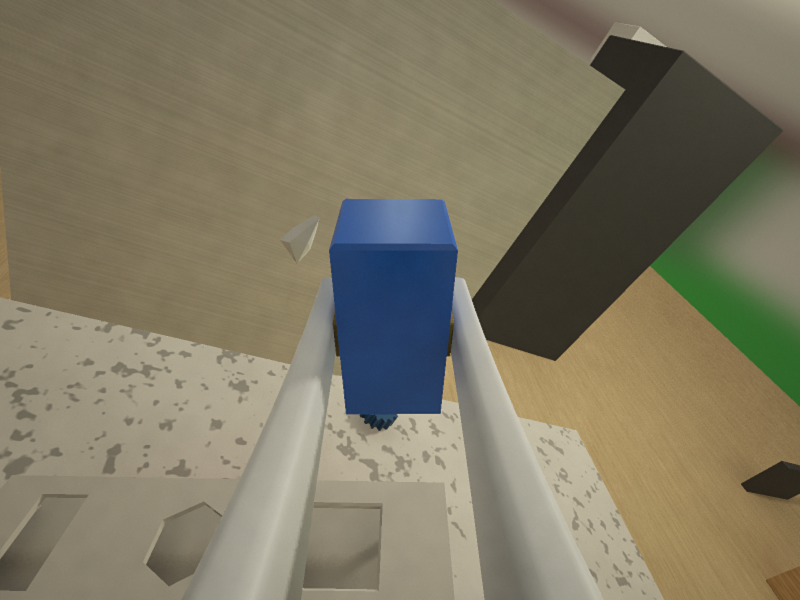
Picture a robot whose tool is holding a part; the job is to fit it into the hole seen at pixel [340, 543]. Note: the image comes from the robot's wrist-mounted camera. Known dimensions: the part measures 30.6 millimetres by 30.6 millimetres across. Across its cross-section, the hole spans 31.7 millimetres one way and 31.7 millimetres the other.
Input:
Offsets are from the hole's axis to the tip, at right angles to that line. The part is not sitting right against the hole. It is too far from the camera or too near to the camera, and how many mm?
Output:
Too far from the camera, by 19.6 mm.
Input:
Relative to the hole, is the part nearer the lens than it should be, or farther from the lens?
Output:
Farther
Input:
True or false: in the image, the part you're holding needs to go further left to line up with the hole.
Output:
True
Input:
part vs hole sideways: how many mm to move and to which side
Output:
23.6 mm, left
